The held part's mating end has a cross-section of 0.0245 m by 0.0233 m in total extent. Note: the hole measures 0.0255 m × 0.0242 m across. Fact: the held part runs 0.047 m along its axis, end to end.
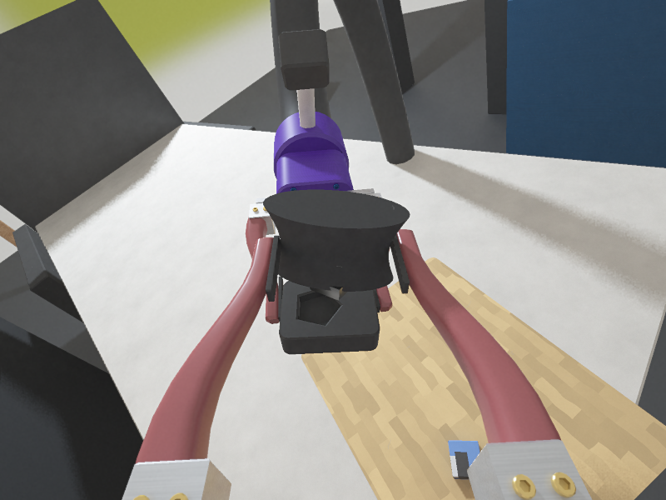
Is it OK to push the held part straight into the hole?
Not yet. Swing the held part's rear end 3° left and 4° away from the camera, pivoting on its tip. Twist it 8° counterclockwise, as seen from its rear end. Move the held part 9.2 mm left and 6.0 mm away from the camera. Then push it straight in.
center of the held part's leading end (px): [333, 280]
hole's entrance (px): [317, 305]
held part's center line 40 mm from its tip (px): [335, 221]
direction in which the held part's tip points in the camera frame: [-0.02, 0.68, 0.73]
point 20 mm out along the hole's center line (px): [315, 283]
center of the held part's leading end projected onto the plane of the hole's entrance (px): [334, 313]
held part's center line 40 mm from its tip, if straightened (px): [330, 216]
